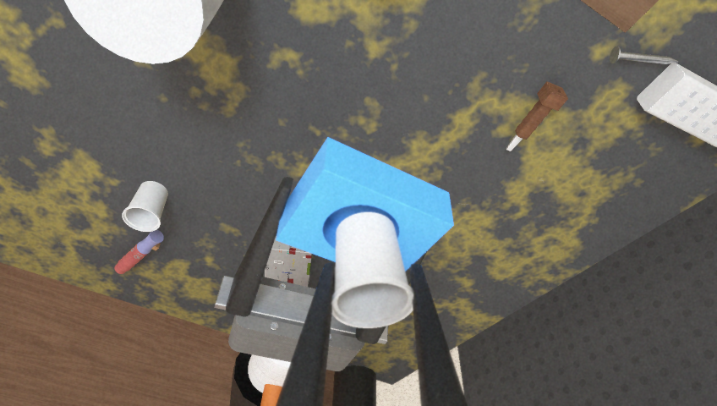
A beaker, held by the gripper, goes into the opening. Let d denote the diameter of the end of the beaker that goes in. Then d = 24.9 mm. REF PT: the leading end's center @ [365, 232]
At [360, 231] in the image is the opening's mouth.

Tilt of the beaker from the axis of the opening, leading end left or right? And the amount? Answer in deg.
Left, 6°
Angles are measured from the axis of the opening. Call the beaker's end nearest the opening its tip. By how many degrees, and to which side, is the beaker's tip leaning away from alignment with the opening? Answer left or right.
6 degrees, left
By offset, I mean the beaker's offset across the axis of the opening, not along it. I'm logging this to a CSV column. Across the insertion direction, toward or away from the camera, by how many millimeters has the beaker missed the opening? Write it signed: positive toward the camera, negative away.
1
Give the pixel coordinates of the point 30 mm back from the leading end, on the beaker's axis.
[371, 292]
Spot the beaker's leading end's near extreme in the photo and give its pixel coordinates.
[366, 212]
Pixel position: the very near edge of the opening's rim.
[361, 204]
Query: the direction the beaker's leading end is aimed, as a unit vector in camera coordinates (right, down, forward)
[-0.07, -0.72, 0.69]
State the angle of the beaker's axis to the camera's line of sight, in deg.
49°
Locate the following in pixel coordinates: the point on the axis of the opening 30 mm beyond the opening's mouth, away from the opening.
[359, 290]
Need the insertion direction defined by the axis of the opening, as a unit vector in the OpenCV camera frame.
[0.02, -0.71, 0.70]
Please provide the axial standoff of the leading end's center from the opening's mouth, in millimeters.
1 mm
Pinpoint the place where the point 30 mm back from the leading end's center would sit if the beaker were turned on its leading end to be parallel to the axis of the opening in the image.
[364, 291]
